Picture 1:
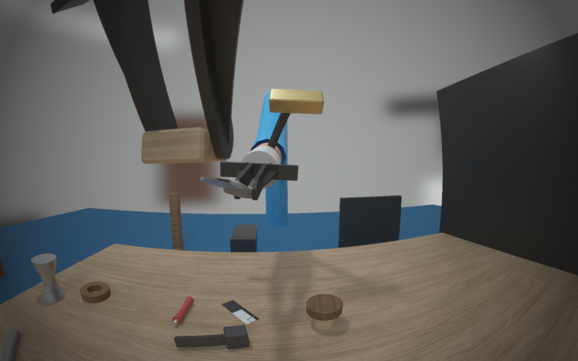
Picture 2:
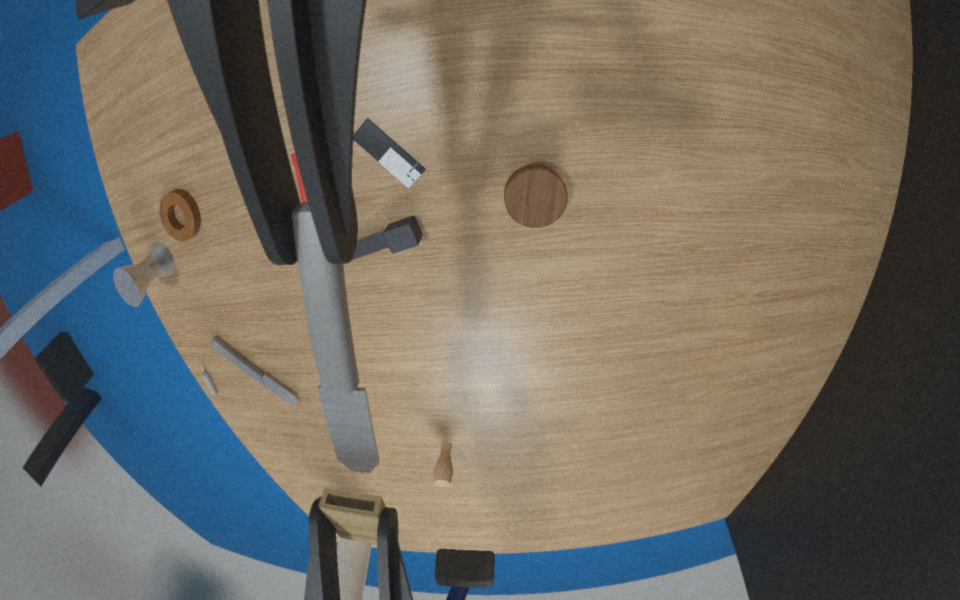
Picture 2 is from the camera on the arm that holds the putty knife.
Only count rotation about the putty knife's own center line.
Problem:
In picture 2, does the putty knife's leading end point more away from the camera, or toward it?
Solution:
away
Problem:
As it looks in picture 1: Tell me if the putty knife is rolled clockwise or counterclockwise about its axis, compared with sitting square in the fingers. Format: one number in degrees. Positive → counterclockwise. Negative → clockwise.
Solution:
-1
